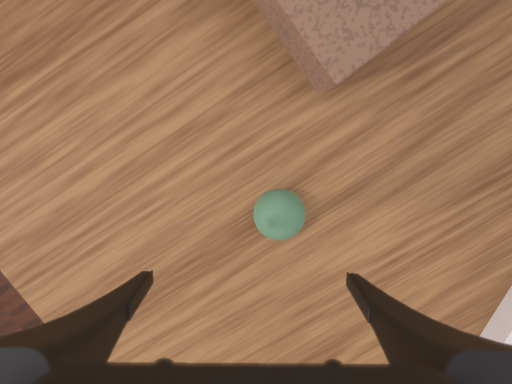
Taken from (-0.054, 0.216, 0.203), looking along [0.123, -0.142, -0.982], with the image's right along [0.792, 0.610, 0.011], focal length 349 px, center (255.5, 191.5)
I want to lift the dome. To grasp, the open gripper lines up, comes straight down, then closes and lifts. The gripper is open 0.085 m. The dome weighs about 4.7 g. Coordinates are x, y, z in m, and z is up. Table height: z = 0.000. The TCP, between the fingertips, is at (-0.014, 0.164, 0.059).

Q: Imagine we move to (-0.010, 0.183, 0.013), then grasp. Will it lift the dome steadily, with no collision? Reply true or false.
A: false

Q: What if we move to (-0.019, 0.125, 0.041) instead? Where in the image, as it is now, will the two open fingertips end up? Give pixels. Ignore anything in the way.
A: (112, 313) and (281, 315)

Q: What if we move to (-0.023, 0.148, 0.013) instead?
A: (148, 253) and (296, 255)

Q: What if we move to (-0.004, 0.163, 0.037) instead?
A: (182, 271) and (349, 272)

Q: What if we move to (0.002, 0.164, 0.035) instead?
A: (192, 275) and (358, 276)

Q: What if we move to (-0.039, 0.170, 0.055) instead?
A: (117, 229) and (311, 232)

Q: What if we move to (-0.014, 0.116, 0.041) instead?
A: (109, 331) and (277, 332)

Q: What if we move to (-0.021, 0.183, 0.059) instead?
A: (166, 235) and (363, 237)
